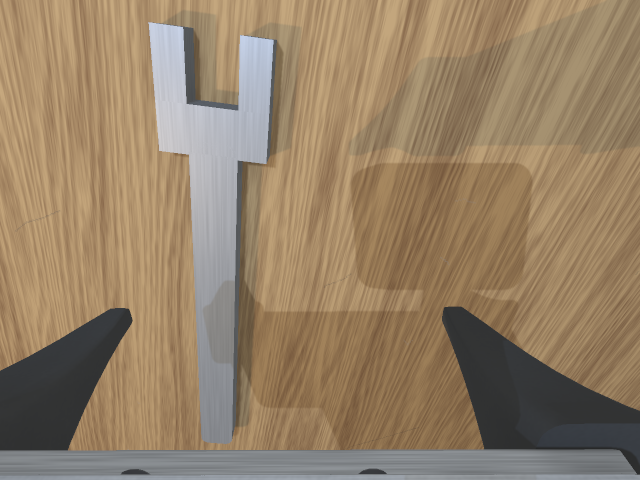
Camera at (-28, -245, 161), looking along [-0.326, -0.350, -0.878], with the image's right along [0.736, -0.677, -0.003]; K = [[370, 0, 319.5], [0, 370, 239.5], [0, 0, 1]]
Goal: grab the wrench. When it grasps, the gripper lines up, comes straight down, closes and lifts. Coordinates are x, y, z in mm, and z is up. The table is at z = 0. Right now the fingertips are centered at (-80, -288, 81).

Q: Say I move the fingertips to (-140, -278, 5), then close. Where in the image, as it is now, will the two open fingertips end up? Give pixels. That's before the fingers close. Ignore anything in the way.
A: (116, 267) and (287, 266)

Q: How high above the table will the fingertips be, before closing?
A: 5 mm

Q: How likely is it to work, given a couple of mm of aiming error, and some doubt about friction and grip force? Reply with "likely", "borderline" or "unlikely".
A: likely

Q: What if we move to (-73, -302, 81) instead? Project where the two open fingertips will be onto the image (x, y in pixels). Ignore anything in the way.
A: (190, 330) and (494, 329)

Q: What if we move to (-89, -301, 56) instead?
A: (179, 303) and (421, 302)
